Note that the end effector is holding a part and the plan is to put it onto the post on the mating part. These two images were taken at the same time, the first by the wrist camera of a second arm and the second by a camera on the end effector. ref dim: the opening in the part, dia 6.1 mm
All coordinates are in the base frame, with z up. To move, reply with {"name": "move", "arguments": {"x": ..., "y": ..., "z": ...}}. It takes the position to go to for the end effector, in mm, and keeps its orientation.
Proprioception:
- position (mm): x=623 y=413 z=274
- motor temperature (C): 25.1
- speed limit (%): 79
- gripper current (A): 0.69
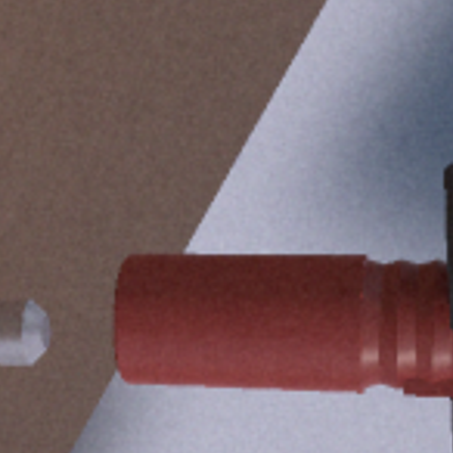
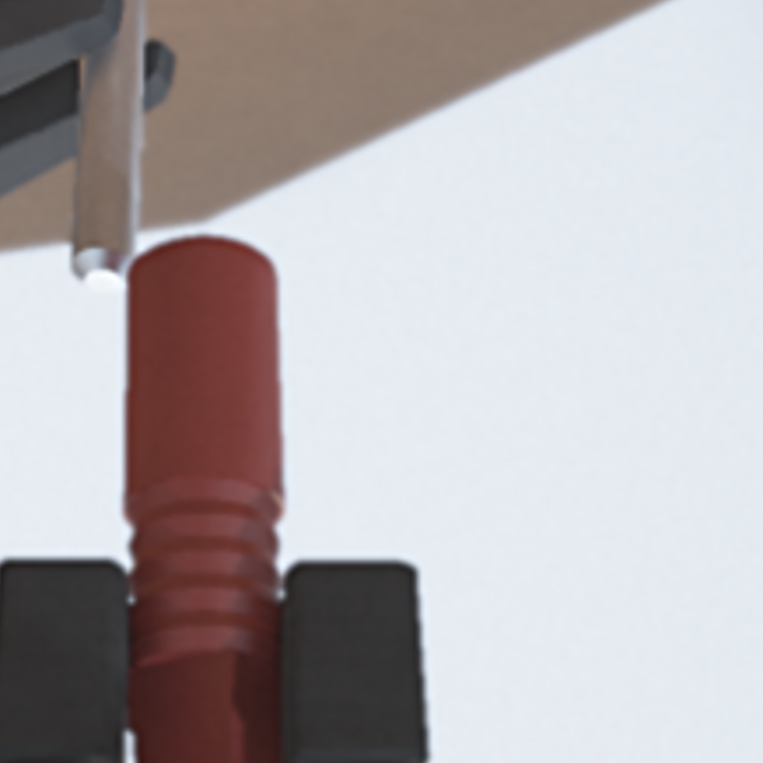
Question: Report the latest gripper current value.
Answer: 0.69 A

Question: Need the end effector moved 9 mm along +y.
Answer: {"name": "move", "arguments": {"x": 623, "y": 422, "z": 274}}
